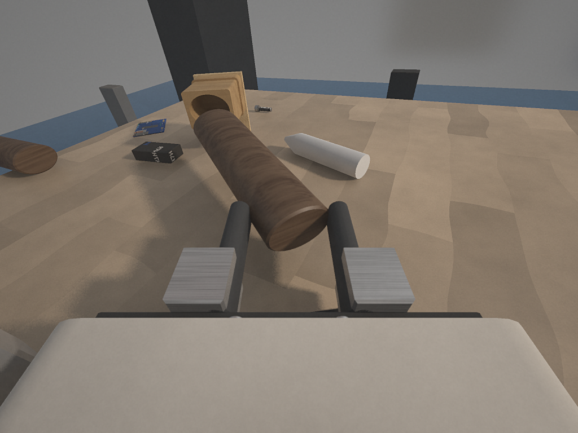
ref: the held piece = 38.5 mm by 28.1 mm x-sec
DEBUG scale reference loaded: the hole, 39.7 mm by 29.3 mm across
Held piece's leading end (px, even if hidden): (216, 125)
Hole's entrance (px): (209, 110)
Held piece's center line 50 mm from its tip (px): (237, 152)
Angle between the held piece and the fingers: 29.7°
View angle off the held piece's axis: 26.9°
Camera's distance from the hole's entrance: 27.9 cm
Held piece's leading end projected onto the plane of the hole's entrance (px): (225, 109)
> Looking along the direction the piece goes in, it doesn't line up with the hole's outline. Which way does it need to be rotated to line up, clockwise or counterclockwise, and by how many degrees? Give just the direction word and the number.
counterclockwise 3.3
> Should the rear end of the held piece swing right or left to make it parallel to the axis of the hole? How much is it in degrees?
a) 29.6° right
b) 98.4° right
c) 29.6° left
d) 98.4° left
c
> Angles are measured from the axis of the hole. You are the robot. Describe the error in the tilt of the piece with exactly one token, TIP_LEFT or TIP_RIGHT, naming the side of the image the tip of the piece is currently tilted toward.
TIP_LEFT
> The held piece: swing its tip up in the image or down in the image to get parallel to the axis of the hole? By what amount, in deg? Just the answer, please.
Down, 3.8°
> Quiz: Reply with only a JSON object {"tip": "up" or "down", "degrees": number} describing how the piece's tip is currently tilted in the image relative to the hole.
{"tip": "up", "degrees": 3.8}
